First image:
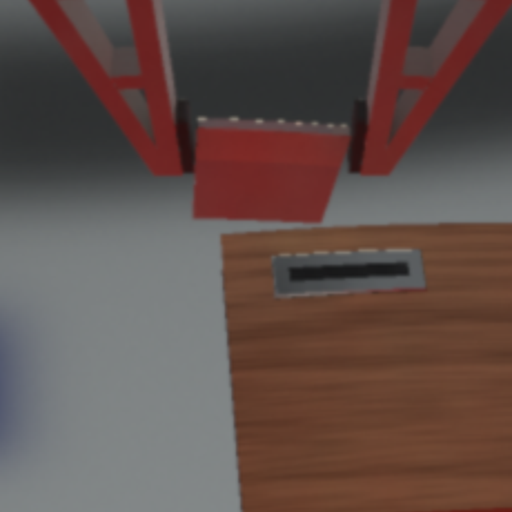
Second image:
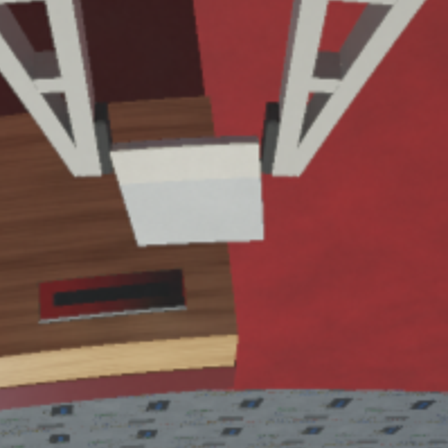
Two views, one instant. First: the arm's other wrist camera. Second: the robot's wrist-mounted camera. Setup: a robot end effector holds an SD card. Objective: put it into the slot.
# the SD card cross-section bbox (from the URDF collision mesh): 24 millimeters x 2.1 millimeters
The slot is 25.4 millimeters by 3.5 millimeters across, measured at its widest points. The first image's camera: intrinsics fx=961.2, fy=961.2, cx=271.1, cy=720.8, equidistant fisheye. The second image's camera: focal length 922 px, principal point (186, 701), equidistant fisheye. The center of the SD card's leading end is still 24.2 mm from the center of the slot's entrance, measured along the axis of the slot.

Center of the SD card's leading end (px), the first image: (257, 216)
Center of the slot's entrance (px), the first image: (349, 271)
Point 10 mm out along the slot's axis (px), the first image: (353, 249)
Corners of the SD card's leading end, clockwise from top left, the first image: (192, 209), (321, 215), (321, 224), (192, 219)
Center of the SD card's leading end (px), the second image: (200, 238)
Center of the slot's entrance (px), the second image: (111, 293)
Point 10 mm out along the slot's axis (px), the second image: (107, 273)
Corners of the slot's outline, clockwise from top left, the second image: (52, 292), (169, 281), (170, 295), (53, 307)
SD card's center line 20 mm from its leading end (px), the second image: (190, 181)
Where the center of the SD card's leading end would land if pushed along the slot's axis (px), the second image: (199, 290)
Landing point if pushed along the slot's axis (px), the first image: (258, 272)
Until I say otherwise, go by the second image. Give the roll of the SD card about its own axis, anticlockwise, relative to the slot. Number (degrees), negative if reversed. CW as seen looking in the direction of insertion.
-5
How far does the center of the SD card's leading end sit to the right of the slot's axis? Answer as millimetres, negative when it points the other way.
+19.0
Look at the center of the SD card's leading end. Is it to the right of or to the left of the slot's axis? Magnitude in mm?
19.0 mm right
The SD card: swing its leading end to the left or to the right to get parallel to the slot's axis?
Left
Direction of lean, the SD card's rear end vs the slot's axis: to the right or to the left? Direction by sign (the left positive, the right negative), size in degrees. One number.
+6
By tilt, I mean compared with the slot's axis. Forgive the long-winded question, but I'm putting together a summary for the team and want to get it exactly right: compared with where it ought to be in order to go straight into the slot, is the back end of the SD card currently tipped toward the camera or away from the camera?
Away
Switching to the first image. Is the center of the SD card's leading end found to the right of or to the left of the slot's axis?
Left
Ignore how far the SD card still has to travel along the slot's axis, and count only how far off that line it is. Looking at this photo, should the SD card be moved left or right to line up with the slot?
It should be moved right.
